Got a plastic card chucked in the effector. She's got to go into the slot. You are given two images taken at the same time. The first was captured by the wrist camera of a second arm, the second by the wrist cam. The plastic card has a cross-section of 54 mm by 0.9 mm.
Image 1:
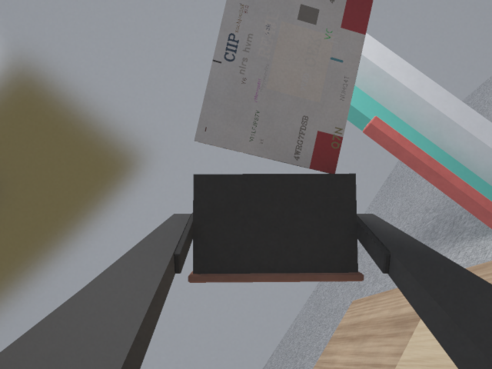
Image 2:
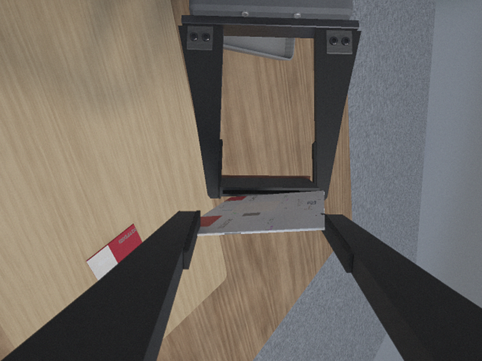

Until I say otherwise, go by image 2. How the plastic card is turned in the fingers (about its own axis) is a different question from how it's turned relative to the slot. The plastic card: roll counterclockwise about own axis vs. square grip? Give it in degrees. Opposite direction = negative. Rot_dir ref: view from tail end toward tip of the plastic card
7
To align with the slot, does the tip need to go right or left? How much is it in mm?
2.9 mm left
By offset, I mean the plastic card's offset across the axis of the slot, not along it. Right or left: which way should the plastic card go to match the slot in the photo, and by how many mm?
Left, 2.9 mm
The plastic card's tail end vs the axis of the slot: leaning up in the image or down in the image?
up
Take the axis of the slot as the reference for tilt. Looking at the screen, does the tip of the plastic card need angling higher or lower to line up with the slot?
Higher
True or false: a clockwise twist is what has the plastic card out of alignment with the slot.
False
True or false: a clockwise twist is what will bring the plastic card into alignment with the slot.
True
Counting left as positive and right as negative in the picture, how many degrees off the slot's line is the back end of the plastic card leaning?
13°
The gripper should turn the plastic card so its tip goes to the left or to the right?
So the tip goes to the left.
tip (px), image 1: (265, 158)
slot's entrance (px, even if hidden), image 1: (274, 174)
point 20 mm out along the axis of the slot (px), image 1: (273, 120)
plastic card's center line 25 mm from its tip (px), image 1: (280, 92)
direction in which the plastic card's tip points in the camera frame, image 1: [-0.22, 0.98, -0.02]
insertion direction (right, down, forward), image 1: [0.01, 1.00, -0.07]
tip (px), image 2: (275, 194)
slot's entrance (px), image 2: (269, 192)
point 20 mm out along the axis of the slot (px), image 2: (273, 199)
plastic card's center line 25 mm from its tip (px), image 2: (269, 202)
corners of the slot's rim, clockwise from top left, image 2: (222, 189), (317, 190), (316, 195), (222, 194)
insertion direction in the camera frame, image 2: [-0.01, -0.17, 0.99]
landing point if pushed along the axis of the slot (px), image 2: (274, 192)
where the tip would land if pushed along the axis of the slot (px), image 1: (266, 174)
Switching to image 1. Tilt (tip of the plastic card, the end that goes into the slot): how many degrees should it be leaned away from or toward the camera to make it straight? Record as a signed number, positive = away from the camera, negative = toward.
-2°
